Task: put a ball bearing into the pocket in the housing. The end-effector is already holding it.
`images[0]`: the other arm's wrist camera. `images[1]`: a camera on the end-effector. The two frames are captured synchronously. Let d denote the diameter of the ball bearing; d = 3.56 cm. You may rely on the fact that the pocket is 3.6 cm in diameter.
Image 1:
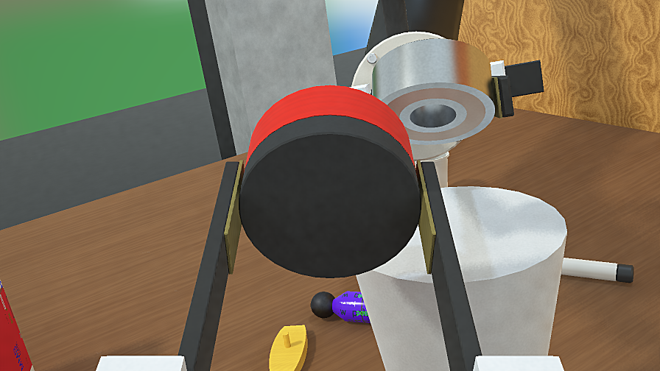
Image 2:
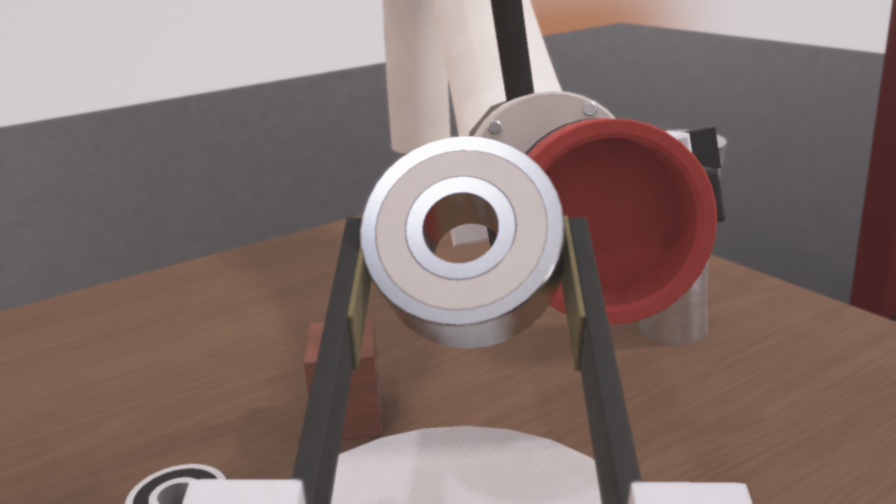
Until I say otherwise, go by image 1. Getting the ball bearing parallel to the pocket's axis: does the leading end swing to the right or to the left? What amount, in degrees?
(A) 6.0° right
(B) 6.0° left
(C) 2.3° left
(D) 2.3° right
A
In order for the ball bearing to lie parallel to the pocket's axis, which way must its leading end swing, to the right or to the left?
right
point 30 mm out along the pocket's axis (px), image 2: (641, 245)
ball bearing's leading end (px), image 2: (470, 256)
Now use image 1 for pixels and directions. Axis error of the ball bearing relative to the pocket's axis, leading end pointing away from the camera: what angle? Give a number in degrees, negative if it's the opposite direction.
30.3
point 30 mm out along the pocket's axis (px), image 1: (329, 106)
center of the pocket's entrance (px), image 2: (612, 223)
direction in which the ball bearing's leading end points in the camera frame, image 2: [0.14, 0.35, 0.92]
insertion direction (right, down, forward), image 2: [0.02, -0.16, 0.99]
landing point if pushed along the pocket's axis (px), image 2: (469, 241)
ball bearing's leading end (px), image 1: (432, 116)
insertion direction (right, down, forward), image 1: [0.00, 0.57, -0.82]
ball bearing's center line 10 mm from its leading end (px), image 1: (431, 87)
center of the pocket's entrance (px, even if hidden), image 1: (329, 158)
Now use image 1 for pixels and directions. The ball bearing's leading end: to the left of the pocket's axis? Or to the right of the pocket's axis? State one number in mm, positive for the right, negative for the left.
30.2
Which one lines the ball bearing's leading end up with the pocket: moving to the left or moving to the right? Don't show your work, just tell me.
left
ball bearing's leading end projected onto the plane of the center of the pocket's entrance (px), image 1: (442, 151)
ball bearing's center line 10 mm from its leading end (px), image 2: (463, 237)
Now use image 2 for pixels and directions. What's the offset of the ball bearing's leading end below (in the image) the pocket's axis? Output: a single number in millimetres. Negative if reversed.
3.8
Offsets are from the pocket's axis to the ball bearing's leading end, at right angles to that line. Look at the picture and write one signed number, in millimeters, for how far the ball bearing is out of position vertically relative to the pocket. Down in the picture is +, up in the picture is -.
+3.8 mm
